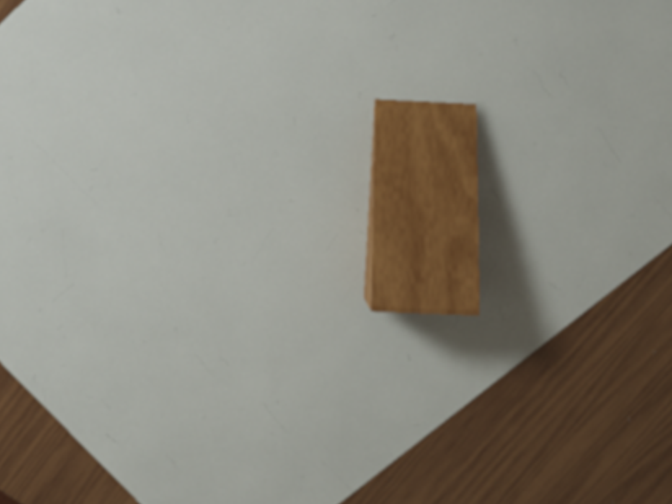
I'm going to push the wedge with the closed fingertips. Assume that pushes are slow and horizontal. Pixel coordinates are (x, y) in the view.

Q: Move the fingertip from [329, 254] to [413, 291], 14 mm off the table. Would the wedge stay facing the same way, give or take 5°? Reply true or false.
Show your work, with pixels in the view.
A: In the view, it goes mostly right.
The center of mass is at [420, 232].
The push's line passes below the center of mass.
Pushing right, below the center of mass, turns it counterclockwise.
Answer: false
